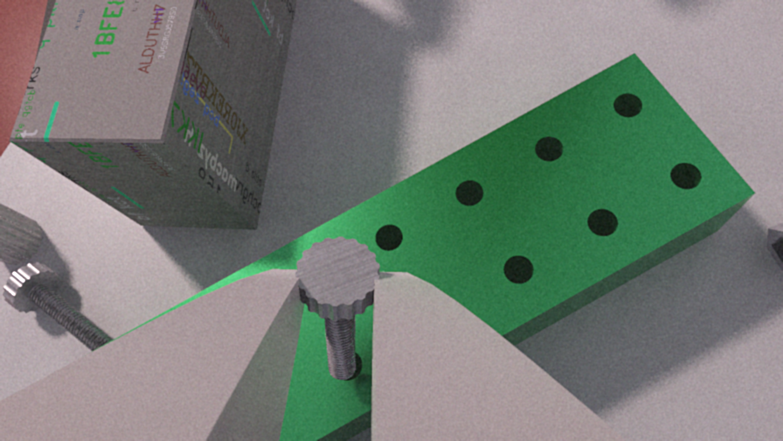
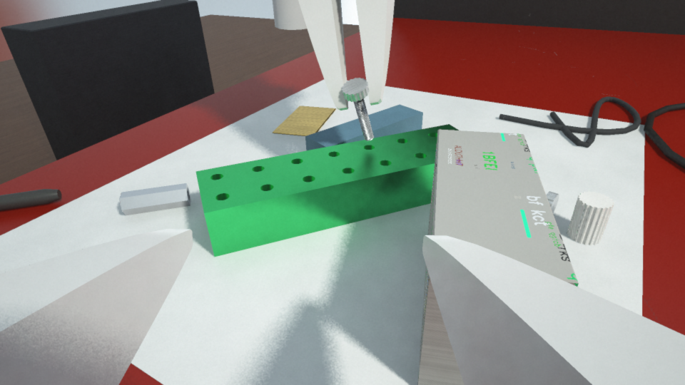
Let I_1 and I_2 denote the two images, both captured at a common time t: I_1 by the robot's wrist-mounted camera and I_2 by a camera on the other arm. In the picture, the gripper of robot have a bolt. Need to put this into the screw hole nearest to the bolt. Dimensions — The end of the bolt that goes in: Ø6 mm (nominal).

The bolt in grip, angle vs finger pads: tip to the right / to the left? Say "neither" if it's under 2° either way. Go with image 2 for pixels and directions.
neither

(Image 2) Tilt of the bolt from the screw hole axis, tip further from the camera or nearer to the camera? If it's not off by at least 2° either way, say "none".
Further

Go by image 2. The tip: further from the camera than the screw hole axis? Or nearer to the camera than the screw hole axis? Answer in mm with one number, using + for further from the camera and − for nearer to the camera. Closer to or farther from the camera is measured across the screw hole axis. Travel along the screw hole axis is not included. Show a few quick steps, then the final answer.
Image 2: tip at (369, 137), screw hole at (368, 147)
Image 1: tip at (342, 368), screw hole at (347, 365)
Let g be the gap along the axis, d the offset away from image 2's camera, and s the offset to the right in image 2
s ≈ 0.0 mm
In image 2 it looks 5.7 mm out along the axis: 0.9 g + 0.43 d = 5.7
In image 1 it looks 1.1 mm across the axis (down is positive): 0.83 d + 0.55 s = 1.1
Solving: g = 5.7 mm, d = 1.3 mm
Answer: 1.3
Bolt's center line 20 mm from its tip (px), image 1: (340, 321)
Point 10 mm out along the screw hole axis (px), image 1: (337, 359)
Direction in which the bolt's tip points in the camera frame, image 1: [-0.04, 0.63, 0.77]
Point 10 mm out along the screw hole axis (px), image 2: (369, 131)
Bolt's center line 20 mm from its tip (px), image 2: (361, 111)
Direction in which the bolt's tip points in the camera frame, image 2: [0.25, 0.63, 0.74]
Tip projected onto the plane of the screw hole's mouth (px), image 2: (369, 146)
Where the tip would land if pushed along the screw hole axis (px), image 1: (347, 371)

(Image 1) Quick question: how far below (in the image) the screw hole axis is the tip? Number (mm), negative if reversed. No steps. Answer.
1.3
